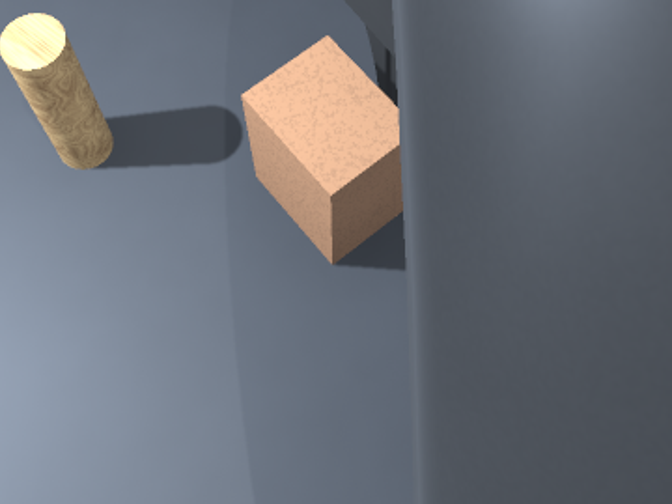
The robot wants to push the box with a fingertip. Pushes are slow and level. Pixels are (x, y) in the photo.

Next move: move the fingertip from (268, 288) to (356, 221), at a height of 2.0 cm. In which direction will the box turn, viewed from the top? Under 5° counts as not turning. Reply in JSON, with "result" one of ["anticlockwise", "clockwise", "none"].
{"result": "anticlockwise"}
